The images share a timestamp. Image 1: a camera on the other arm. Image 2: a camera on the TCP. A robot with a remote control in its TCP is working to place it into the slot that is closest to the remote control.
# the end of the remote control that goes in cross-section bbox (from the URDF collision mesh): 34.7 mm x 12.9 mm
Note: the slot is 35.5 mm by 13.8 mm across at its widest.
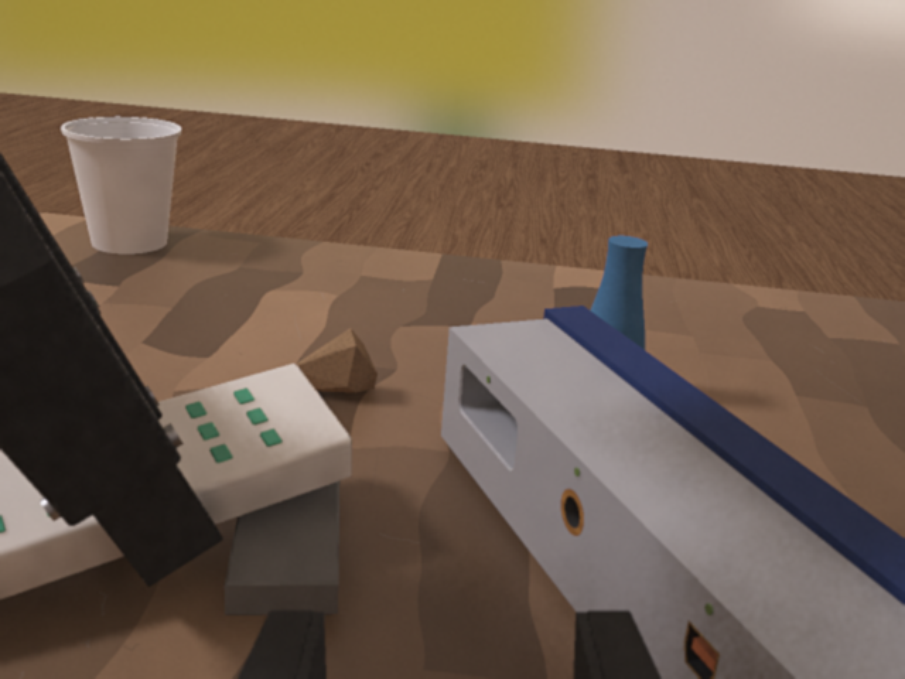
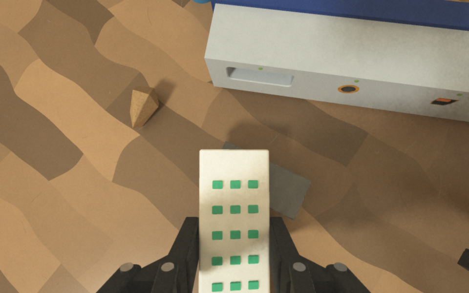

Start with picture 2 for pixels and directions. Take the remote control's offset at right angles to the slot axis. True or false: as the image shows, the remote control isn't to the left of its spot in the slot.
False
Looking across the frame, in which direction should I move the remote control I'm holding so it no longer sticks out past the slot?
To the right.
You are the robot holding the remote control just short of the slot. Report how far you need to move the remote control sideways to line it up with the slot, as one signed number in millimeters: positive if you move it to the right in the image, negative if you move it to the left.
+7.0 mm
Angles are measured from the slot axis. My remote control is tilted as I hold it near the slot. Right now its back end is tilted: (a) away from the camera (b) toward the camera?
a
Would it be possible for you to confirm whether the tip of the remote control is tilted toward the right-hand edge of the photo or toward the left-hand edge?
It is tilted toward the left-hand edge.
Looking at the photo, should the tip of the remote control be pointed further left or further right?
It should be pointed further right.
